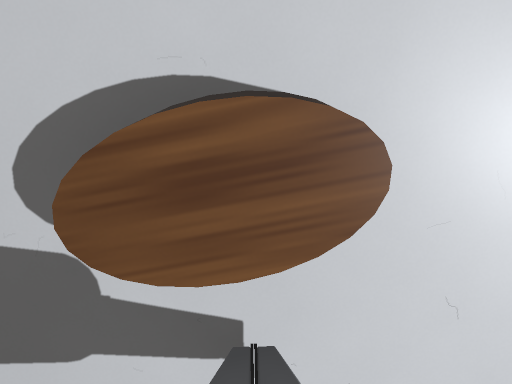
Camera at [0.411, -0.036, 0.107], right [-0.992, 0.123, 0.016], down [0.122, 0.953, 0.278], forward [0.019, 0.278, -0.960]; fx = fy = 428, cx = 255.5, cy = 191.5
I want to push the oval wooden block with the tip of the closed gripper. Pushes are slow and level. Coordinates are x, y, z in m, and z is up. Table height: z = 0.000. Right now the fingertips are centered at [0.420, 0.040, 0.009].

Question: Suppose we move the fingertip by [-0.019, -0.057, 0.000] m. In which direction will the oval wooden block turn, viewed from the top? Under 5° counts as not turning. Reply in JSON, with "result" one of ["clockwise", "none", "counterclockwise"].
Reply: {"result": "counterclockwise"}

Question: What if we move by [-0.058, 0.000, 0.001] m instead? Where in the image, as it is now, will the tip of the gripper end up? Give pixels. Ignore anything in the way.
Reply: [469, 339]
